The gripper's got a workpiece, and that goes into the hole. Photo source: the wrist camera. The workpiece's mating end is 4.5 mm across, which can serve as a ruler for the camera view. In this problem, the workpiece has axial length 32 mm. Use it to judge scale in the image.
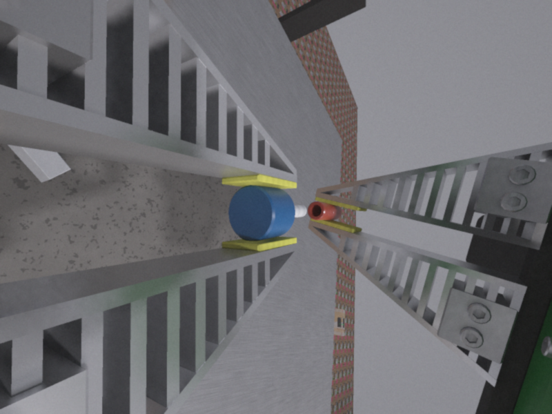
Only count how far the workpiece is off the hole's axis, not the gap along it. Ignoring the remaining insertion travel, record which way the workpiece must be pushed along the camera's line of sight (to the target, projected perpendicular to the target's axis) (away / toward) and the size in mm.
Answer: Toward, 1 mm

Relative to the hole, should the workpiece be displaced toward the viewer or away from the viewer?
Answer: Toward the viewer

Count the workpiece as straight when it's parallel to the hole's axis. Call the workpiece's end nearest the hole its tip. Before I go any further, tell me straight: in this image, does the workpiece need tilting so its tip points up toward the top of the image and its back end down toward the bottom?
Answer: No

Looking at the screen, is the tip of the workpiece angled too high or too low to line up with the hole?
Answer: Too high
